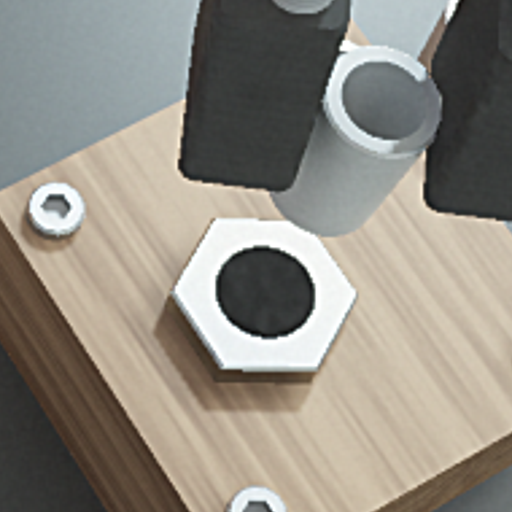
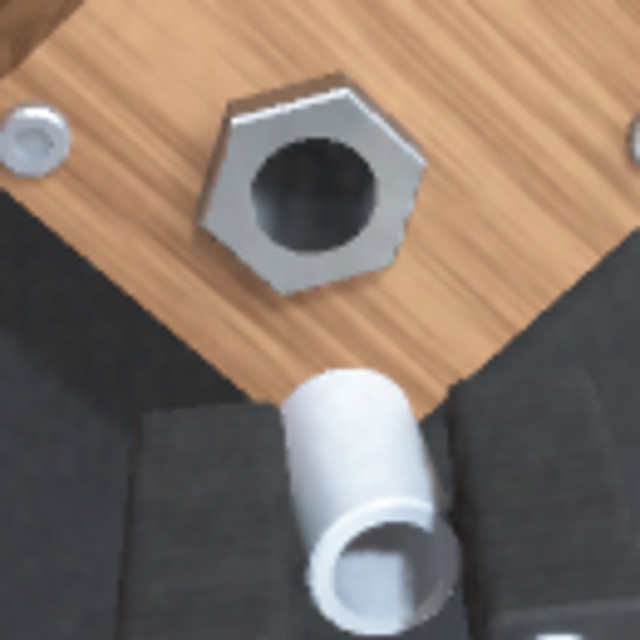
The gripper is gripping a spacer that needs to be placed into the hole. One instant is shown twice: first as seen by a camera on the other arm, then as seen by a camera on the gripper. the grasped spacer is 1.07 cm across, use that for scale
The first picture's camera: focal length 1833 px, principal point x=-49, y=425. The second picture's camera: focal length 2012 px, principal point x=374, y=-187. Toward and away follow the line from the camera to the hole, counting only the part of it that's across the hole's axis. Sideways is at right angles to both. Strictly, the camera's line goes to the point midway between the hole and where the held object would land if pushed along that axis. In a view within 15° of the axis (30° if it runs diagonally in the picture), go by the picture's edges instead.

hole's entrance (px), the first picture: x=265, y=291
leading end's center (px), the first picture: x=322, y=184
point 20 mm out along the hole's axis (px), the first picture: x=308, y=207
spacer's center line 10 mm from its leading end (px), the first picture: x=359, y=133
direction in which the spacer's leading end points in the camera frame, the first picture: [-0.14, 0.32, 0.94]
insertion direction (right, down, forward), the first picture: [-0.05, 0.35, 0.94]
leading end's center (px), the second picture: x=342, y=432
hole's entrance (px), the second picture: x=313, y=196
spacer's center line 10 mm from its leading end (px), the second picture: x=369, y=515
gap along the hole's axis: 30.8 mm
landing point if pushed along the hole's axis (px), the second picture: x=306, y=231
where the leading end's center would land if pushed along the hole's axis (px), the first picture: x=253, y=318
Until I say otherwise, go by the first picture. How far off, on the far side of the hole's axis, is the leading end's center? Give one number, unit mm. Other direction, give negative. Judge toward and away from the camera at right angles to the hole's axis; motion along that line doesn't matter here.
-3.5
